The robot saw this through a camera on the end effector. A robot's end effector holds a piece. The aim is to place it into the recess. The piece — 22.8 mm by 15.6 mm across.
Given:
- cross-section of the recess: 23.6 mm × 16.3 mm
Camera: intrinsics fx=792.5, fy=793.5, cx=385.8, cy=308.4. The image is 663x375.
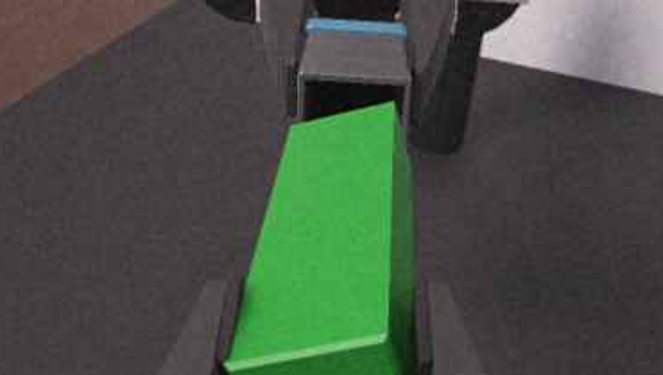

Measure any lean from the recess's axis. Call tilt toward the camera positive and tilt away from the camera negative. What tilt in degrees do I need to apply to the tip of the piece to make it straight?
-4°

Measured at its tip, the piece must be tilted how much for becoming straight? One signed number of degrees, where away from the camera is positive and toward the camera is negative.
+4°

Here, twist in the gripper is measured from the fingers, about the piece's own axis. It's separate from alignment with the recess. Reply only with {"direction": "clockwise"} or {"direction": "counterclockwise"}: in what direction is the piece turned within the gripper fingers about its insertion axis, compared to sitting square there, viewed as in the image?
{"direction": "counterclockwise"}

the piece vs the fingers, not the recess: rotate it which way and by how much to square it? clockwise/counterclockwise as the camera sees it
clockwise, 16°

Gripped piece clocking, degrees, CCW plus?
+16°

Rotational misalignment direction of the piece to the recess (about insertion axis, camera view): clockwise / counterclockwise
counterclockwise

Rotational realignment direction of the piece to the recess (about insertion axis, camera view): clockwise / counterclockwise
clockwise

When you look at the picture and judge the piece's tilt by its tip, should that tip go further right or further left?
The tip should go further left.

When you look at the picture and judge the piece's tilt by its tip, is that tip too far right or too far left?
The tip is too far right.
